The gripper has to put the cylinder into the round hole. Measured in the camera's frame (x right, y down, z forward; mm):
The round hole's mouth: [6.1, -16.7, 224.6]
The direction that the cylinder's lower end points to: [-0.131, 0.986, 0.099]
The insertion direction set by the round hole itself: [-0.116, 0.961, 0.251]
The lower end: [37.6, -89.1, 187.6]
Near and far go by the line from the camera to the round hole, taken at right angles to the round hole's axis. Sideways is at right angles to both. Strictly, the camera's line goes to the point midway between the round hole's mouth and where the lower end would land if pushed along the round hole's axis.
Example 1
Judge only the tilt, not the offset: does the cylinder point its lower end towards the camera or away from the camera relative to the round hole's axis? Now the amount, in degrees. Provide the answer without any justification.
9° towards
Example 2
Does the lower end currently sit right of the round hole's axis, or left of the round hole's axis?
right
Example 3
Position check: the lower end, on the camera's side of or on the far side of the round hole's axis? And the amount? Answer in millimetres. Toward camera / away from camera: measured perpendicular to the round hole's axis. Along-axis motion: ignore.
15 mm to the camera's side
